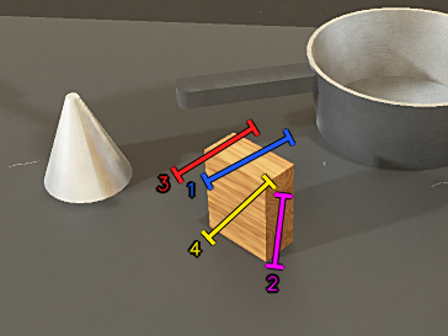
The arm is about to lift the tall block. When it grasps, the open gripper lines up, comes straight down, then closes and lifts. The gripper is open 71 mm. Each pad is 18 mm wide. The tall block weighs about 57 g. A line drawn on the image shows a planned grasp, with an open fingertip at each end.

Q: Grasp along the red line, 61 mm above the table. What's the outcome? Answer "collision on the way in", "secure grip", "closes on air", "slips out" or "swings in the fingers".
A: secure grip
